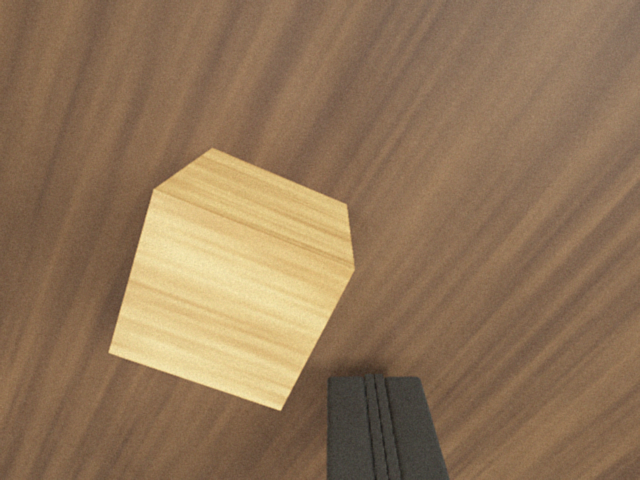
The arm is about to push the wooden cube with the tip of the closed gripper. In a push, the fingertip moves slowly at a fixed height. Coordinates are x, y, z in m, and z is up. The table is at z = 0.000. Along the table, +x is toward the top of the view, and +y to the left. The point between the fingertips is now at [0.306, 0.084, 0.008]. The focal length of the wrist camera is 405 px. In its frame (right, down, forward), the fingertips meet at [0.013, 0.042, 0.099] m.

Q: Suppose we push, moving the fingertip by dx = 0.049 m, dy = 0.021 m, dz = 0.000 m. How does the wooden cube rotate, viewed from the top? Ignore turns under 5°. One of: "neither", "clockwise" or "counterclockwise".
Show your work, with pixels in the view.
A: The push goes from [371, 410] to [278, 221].
In the view, it goes mostly up.
The center of mass is at [243, 268]. Projected to the push's height, it's at [250, 252].
The push's line passes right of the center of mass.
Pushing up, right of the center of mass, turns it counterclockwise.
Answer: counterclockwise
